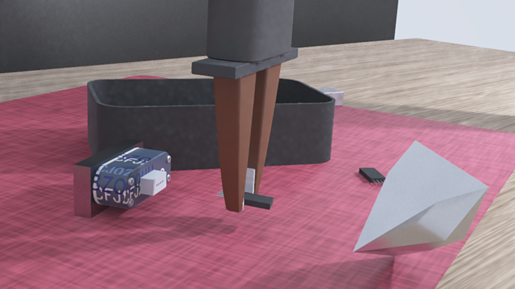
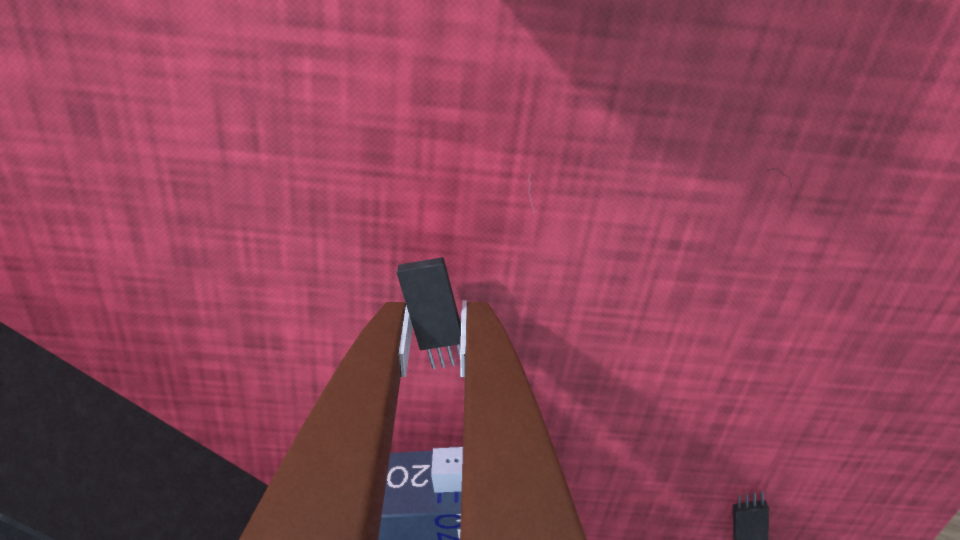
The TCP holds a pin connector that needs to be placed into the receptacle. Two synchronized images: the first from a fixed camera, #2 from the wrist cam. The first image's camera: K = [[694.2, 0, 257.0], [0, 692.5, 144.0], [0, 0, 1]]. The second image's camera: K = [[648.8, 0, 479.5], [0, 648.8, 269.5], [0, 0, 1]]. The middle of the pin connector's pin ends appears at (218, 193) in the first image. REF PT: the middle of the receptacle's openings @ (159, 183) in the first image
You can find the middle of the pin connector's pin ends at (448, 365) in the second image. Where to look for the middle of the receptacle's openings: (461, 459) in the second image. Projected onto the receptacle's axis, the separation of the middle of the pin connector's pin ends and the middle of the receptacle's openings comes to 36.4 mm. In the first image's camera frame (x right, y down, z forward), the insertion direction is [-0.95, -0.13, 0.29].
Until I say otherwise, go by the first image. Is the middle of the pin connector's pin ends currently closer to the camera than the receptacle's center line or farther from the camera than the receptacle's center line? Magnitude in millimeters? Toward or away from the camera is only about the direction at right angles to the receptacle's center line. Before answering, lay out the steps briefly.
The first image: tip at (218, 193), receptacle at (159, 183)
The second image: tip at (448, 365), receptacle at (461, 459)
Let g be the gap along the axis, d the offset away from the first image's camera, and s the offset downward in the first image
s ≈ 0.2 mm
In the first image it looks 33.3 mm out along the axis: 0.91 g + 0.41 d = 33.3
In the second image it looks 0.0 mm across the axis (right is positive): -0.88 d + 0.48 s = 0.0
Solving: g = 36.5 mm, d = 0.1 mm
So: farther, 0.1 mm
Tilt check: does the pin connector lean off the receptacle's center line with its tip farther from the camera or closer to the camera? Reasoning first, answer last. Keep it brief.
Tip at (218, 193)
30 mm back along its center line: (270, 203)
If it were straight, that would be at (269, 201)
The difference has a component of 2.0 px farther from the camera
At about 0.46 px/mm, that's 2.0 / 0.46 = 4.3 mm
Its rear end leans asin(4.3 / 30) = 8° that way, so its tip points closer to the camera
So: closer
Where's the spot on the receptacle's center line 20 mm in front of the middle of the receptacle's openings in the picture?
(191, 188)
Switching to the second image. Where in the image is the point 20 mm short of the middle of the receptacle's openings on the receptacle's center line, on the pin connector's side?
(454, 411)
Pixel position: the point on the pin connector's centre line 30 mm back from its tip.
(420, 266)
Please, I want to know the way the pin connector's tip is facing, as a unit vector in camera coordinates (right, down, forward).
[0.19, 0.85, 0.48]
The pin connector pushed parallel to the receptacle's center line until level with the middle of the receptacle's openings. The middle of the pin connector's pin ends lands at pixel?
(461, 459)
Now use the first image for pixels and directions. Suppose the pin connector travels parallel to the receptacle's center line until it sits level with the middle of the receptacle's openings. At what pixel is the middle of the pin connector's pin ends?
(159, 183)
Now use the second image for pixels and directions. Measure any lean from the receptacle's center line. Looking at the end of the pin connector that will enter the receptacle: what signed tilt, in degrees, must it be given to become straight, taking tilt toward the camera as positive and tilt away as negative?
-5°
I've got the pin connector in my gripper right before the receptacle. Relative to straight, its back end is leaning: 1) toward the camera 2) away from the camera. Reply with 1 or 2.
2
